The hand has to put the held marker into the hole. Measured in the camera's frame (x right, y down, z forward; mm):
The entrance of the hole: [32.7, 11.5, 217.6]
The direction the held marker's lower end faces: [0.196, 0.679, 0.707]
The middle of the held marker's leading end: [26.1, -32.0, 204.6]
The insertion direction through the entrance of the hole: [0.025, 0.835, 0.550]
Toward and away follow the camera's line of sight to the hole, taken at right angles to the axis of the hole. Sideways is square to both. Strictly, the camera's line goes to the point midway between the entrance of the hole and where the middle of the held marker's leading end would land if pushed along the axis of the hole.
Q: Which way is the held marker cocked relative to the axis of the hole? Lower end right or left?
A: Right
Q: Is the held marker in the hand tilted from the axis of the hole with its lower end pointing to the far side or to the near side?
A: Far side
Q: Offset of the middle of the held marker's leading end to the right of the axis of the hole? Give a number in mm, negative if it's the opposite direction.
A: -7.4
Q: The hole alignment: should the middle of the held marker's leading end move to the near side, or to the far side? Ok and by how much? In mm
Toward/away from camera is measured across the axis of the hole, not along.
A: Near side, 12.1 mm
